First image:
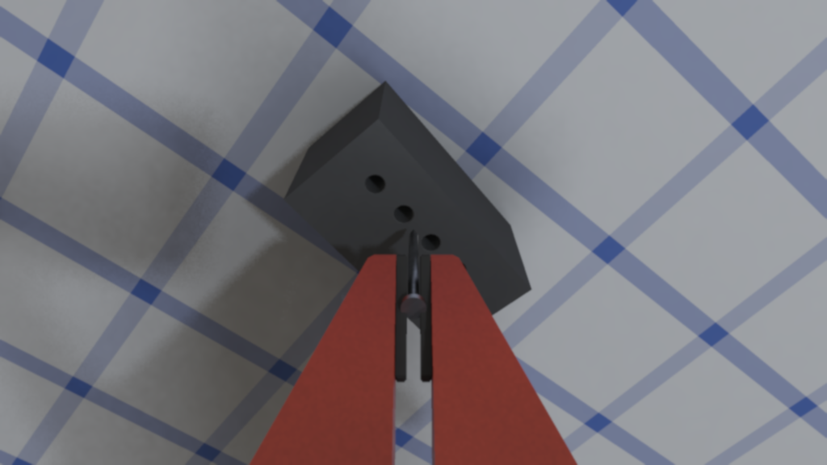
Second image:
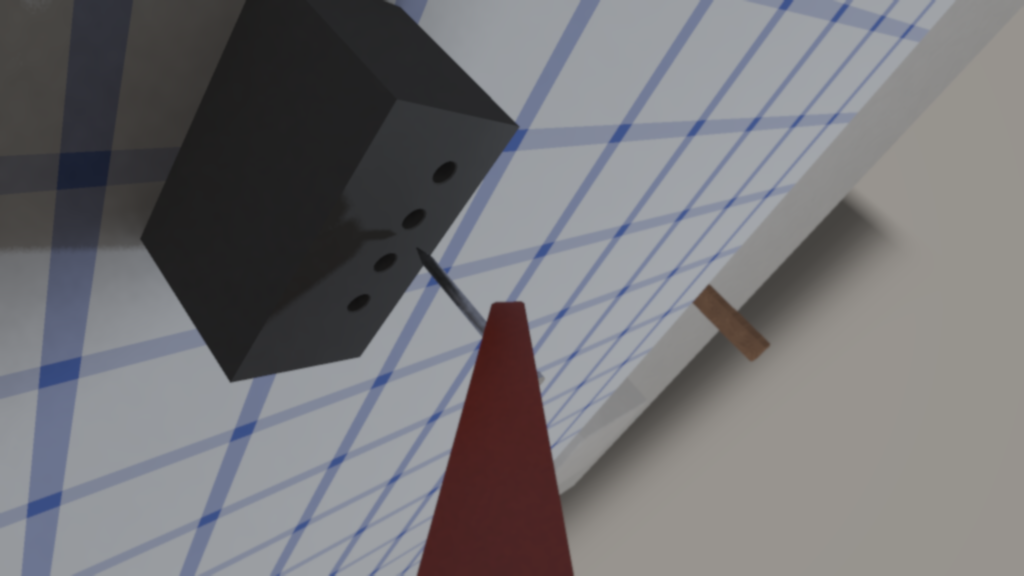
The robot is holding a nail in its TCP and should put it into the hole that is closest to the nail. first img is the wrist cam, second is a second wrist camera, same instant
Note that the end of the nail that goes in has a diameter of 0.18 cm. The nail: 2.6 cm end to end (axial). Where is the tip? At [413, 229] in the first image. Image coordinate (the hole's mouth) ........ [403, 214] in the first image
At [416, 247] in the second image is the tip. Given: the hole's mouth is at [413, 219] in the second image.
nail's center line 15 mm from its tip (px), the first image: [413, 270]
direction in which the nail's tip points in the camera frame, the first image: [0.00, -0.47, 0.88]
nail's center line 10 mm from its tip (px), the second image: [458, 297]
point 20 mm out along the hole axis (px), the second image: [500, 322]
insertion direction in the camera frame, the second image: [-0.61, -0.70, 0.36]
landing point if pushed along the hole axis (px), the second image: [405, 234]
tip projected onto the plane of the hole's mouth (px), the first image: [413, 223]

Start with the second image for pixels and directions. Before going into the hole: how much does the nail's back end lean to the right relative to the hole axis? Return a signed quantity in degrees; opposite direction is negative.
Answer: 0

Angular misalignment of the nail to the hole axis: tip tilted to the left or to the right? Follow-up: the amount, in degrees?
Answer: 0 deg
